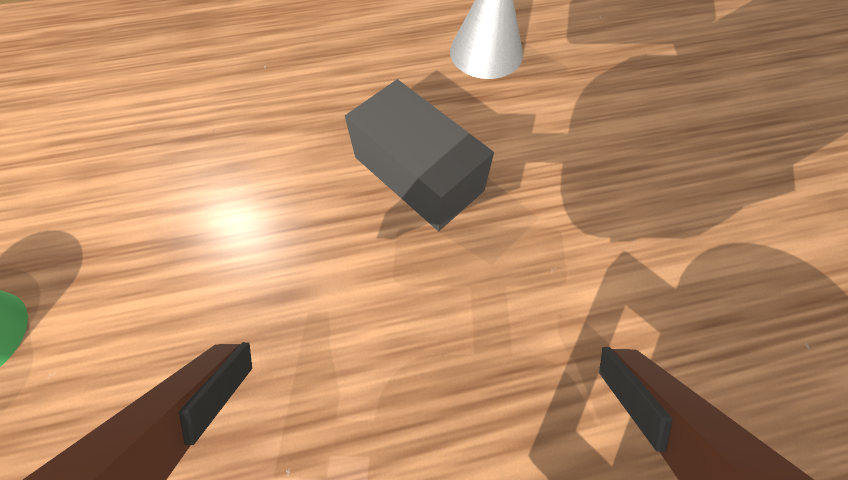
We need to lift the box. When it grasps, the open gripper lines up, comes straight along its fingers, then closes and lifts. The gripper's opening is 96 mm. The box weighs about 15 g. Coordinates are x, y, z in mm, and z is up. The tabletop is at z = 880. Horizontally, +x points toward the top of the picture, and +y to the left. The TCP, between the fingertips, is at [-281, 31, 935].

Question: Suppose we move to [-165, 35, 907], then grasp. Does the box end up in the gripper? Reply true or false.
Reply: false

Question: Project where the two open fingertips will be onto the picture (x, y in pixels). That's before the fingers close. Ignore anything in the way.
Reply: [314, 110] and [519, 112]

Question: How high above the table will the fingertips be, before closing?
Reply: 27 mm
